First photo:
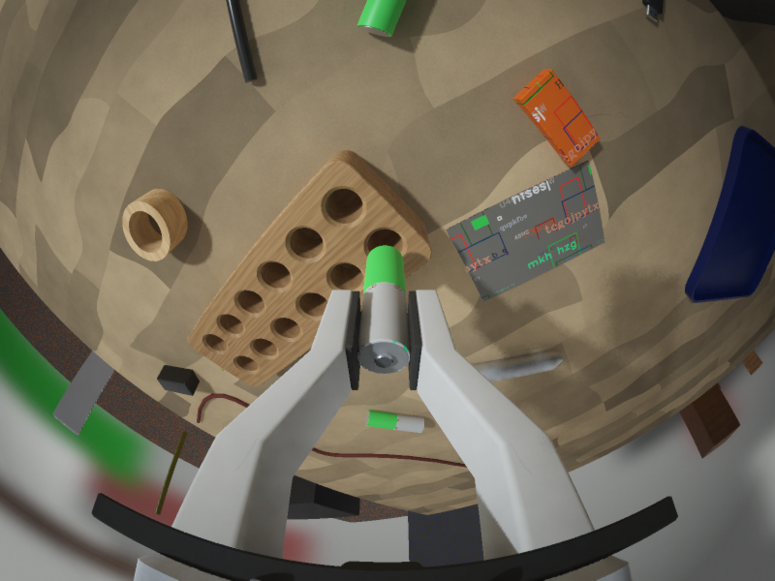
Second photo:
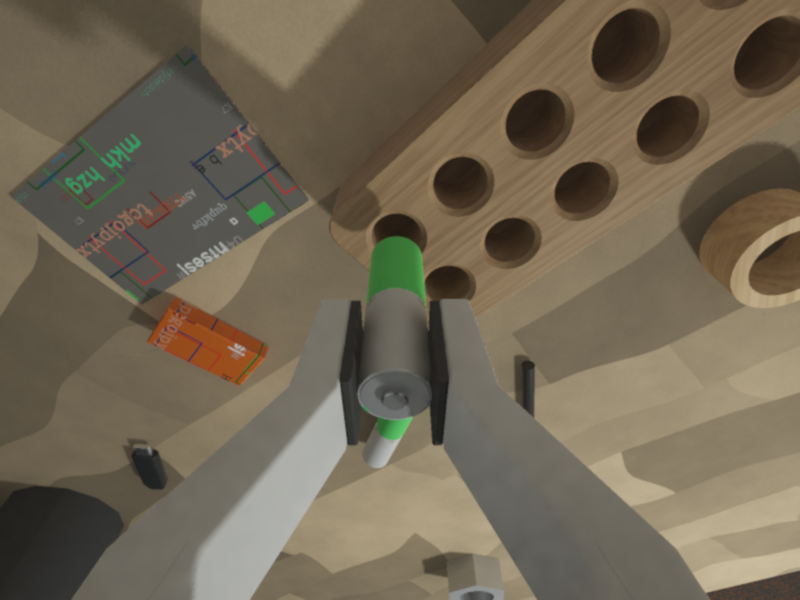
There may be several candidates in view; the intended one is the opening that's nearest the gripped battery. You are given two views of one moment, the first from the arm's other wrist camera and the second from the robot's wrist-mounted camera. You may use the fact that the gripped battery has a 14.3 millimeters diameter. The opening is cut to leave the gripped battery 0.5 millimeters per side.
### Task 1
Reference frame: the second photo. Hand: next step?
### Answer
It's lined up and straight, so guide it straight in.
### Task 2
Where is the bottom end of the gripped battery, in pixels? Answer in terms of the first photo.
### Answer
(385, 261)
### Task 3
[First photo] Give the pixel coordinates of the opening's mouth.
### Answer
(385, 246)
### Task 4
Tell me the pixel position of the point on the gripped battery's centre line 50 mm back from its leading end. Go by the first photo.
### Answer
(383, 358)
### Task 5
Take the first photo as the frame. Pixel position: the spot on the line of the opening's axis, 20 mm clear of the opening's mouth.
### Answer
(385, 272)
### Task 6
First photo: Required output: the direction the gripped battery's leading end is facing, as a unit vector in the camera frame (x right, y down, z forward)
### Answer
[0.00, -0.60, 0.80]
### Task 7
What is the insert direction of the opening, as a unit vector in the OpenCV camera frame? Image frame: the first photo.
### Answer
[0.00, -0.60, 0.80]
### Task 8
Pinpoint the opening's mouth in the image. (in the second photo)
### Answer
(396, 239)
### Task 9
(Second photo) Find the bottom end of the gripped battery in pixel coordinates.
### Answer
(396, 258)
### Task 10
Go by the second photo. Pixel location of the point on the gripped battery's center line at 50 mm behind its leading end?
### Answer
(394, 397)
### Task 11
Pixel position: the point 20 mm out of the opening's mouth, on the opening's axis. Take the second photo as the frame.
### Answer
(396, 275)
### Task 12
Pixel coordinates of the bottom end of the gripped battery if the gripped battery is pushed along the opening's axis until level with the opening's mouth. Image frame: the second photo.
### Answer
(396, 238)
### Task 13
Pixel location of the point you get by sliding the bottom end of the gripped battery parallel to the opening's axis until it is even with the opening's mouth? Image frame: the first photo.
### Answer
(385, 247)
